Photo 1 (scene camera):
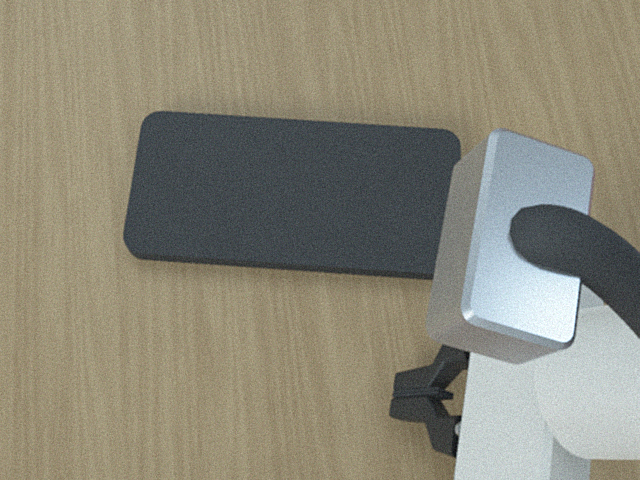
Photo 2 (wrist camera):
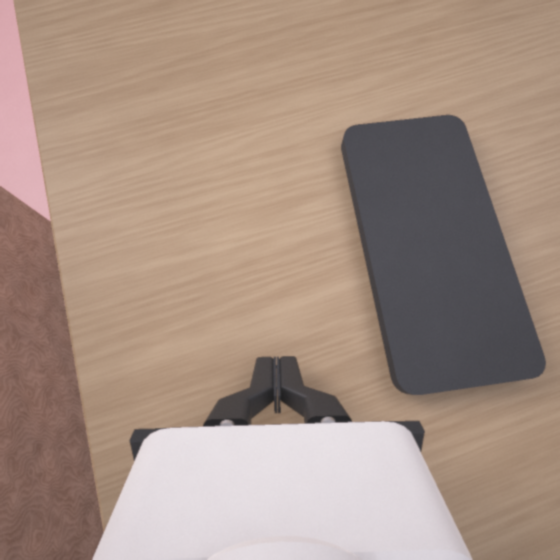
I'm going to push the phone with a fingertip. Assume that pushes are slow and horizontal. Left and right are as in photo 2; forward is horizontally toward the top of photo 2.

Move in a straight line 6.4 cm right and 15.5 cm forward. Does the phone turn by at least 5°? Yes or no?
Yes

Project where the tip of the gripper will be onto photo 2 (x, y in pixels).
(382, 99)

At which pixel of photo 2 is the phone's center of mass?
(431, 241)

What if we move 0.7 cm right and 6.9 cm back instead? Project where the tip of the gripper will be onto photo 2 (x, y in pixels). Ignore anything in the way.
(293, 533)

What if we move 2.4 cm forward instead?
(276, 314)

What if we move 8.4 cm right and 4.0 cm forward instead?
(441, 283)

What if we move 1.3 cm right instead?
(304, 364)
